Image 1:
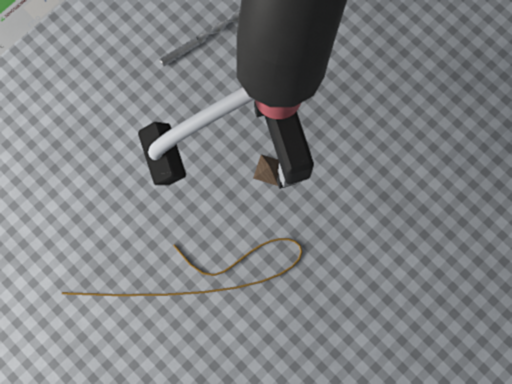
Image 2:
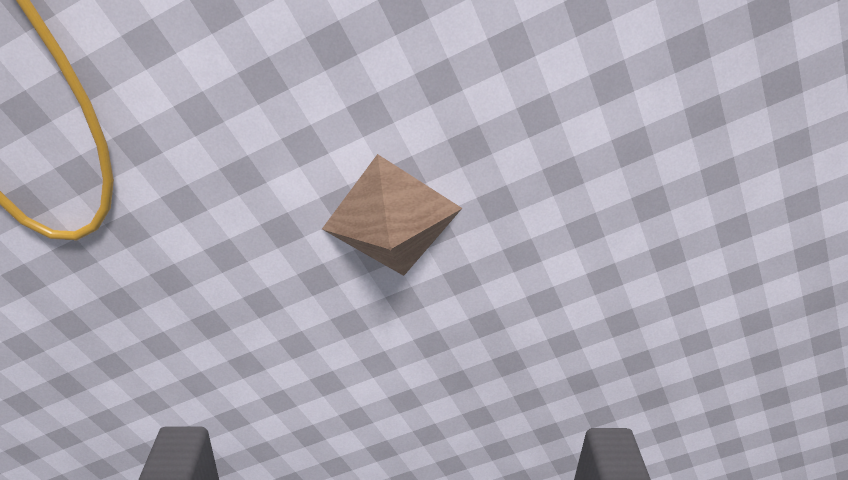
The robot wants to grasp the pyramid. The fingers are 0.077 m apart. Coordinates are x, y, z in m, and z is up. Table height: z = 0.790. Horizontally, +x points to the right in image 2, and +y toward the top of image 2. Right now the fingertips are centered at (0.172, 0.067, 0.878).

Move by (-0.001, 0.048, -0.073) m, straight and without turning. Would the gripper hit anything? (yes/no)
no
